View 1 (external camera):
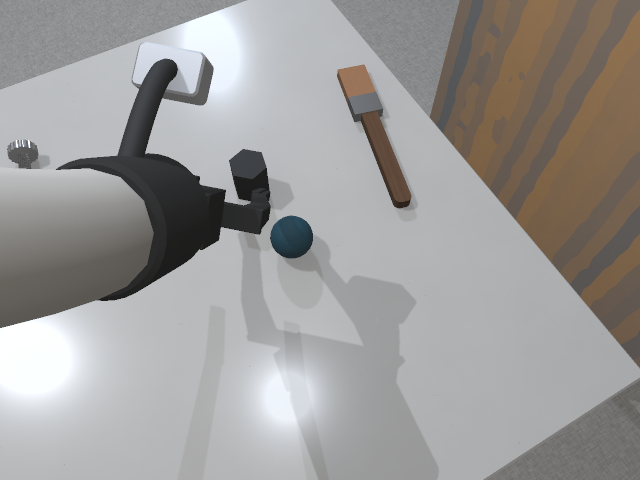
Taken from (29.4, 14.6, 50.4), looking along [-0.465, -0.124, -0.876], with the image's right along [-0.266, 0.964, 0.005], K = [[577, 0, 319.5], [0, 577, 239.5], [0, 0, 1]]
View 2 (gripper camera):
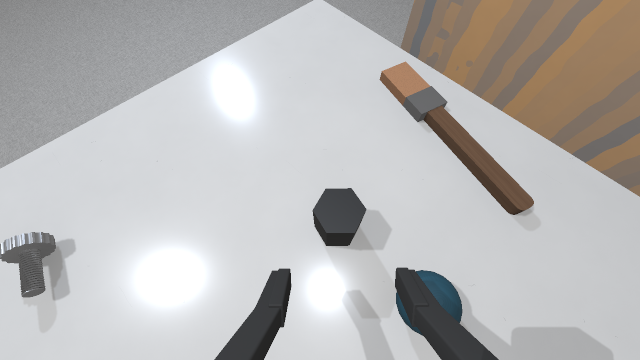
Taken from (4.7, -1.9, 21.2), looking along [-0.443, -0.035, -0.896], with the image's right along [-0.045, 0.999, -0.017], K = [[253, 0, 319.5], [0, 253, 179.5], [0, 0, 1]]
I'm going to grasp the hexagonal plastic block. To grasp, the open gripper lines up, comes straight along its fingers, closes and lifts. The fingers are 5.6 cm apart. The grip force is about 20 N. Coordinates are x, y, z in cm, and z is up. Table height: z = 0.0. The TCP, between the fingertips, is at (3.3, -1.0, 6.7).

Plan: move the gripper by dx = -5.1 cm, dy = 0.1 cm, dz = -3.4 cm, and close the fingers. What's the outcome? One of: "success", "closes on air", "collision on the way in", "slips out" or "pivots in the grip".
success

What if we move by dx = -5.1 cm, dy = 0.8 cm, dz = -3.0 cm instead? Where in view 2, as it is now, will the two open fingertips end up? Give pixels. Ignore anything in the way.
(313, 208) and (390, 208)

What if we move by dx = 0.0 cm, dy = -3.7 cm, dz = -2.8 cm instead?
(239, 279) and (326, 278)

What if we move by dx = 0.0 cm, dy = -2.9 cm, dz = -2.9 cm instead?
(250, 280) and (337, 279)

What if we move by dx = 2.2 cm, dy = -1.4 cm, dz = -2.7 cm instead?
(269, 320) and (363, 320)
